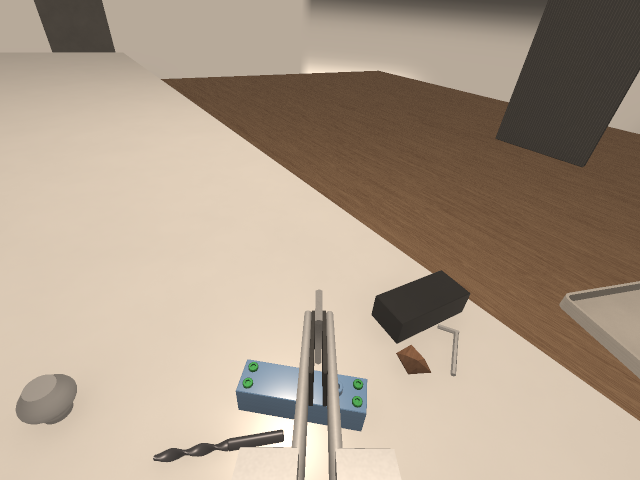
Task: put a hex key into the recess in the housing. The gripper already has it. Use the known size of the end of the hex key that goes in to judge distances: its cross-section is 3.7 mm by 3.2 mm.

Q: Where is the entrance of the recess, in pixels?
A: (336, 386)

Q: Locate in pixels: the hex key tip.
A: (318, 361)

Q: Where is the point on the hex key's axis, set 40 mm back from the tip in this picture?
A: (318, 317)

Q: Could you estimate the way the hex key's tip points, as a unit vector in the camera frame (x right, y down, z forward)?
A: [-0.01, 0.72, 0.69]

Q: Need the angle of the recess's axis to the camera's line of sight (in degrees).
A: 30.9°

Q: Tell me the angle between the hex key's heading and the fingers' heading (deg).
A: 63.2°

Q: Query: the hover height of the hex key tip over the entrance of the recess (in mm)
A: 27.6 mm

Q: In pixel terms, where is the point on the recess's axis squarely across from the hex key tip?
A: (341, 356)

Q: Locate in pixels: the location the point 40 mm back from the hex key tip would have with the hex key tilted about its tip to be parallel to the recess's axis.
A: (324, 306)

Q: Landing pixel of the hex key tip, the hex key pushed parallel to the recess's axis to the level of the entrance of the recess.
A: (315, 390)

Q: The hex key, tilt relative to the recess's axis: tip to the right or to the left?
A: right

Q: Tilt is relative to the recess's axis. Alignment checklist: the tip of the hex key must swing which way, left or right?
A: left

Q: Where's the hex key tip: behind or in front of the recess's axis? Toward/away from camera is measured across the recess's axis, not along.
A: in front

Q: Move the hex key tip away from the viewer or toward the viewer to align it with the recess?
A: away

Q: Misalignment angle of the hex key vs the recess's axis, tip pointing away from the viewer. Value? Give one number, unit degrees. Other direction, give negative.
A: 8.8

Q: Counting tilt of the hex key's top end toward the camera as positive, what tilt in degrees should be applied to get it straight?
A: -8.8°

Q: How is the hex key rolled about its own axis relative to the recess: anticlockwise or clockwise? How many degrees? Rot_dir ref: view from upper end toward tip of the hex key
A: Hard to tell from this view: probably between 15.0° clockwise and 24.0° anticlockwise. I'd look again from closer, or from another side.
